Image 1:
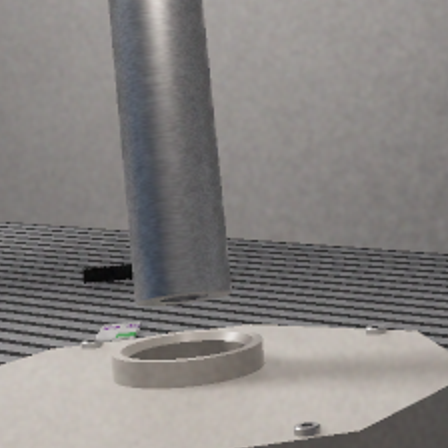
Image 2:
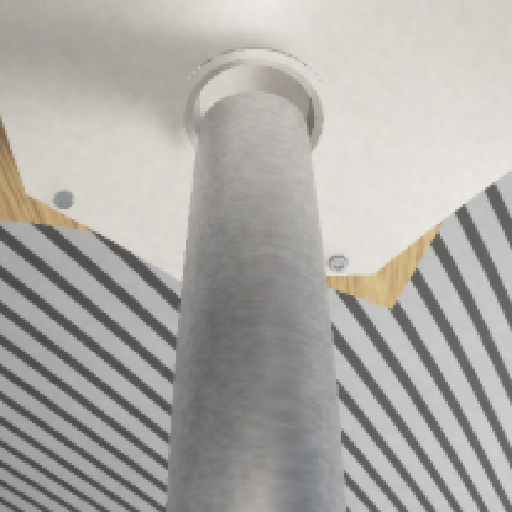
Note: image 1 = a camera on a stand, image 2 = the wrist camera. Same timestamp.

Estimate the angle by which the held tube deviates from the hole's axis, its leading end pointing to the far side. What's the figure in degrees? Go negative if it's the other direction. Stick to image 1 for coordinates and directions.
-16
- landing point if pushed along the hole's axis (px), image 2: (253, 123)
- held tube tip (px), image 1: (184, 298)
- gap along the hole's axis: 12 mm
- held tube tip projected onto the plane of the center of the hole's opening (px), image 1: (187, 344)
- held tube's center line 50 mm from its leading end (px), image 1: (166, 112)
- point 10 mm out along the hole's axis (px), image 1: (184, 307)
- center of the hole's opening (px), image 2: (253, 119)
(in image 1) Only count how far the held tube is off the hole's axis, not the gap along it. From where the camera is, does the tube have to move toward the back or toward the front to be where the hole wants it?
front
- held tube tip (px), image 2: (253, 134)
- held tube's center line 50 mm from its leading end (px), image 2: (254, 275)
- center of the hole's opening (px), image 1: (187, 345)
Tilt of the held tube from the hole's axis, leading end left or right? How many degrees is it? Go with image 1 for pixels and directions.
right, 1°
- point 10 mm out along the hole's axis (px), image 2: (253, 128)
